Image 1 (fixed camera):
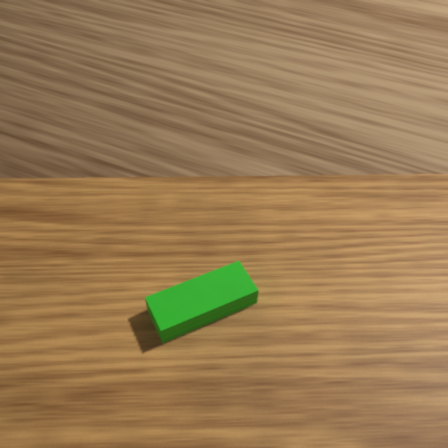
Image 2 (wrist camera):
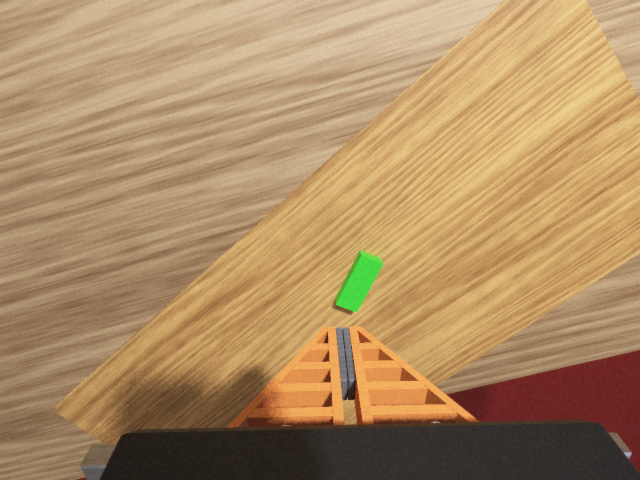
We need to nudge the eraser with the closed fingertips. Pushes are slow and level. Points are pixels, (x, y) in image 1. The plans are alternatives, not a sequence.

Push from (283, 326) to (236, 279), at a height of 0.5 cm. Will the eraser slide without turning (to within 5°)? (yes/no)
no

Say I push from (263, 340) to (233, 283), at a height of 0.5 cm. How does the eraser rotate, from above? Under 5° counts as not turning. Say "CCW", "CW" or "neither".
CCW

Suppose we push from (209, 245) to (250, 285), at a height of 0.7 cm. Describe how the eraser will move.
It slides, and turns clockwise by about 40° (seen from above).

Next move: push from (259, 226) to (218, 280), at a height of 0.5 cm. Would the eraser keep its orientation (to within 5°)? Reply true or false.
false

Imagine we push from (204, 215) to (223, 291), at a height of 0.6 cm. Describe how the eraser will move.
It slides, and turns clockwise by about 40° (seen from above).

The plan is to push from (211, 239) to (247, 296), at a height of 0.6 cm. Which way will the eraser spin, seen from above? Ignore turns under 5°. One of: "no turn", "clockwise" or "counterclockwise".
clockwise

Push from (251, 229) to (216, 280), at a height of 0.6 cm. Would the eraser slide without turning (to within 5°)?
No.

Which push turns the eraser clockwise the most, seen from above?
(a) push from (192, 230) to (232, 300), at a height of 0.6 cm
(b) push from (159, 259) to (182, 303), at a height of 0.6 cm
(a)
